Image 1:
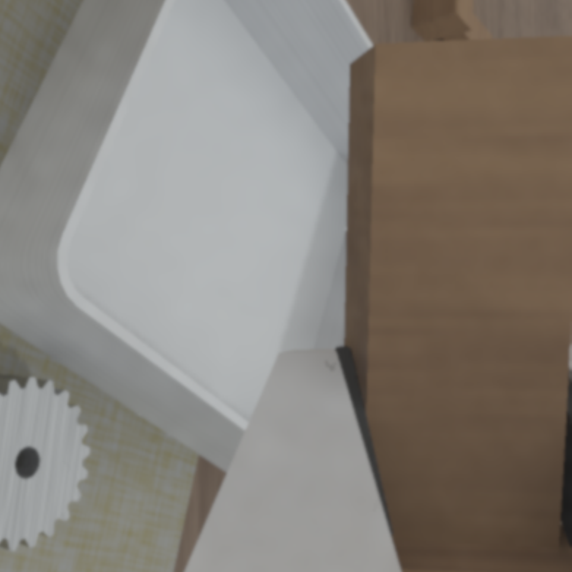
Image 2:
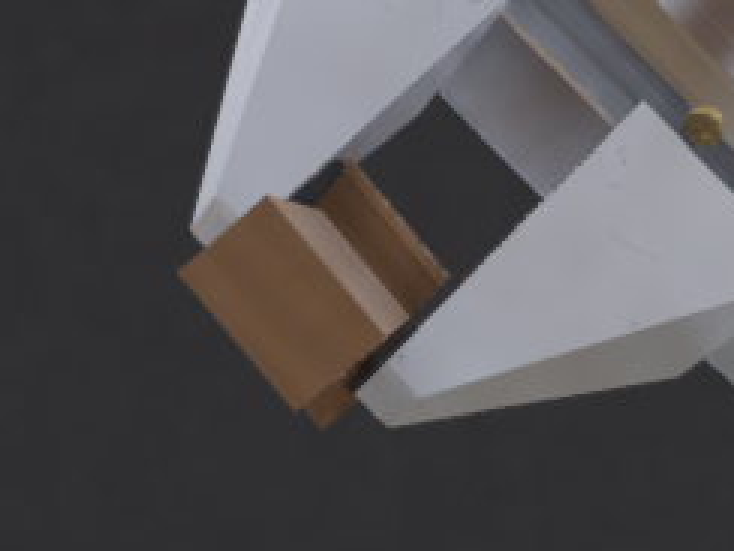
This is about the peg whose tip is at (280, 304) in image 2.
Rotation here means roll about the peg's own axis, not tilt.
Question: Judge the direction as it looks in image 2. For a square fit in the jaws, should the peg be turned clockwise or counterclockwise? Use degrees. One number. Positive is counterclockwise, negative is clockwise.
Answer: 5

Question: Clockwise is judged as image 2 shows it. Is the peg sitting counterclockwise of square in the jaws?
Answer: no

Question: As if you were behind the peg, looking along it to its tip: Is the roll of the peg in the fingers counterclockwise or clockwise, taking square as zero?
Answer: counterclockwise

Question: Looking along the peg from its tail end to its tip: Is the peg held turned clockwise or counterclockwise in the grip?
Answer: counterclockwise
